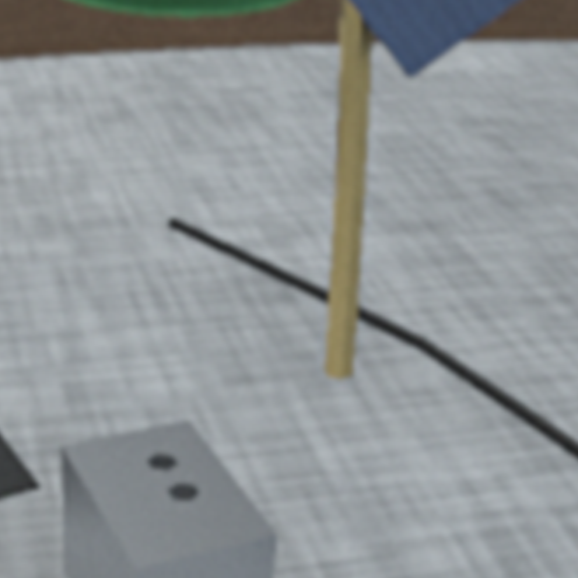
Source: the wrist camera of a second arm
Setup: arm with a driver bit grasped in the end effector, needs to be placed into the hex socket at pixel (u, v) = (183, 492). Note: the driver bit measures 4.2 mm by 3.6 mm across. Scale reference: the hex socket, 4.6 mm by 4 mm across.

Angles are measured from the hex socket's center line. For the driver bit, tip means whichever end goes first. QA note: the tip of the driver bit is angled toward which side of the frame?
Right

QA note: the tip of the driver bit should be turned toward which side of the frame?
Left

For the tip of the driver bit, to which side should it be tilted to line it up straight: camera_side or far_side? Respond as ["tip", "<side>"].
["tip", "far_side"]

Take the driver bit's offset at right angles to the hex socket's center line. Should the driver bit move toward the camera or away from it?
toward

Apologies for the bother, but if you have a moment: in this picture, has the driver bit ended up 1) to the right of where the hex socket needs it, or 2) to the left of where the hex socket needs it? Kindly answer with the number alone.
1

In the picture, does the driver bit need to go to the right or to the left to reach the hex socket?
It needs to go to the left.

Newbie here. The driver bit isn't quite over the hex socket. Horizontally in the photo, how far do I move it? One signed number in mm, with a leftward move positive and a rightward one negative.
+19.9 mm
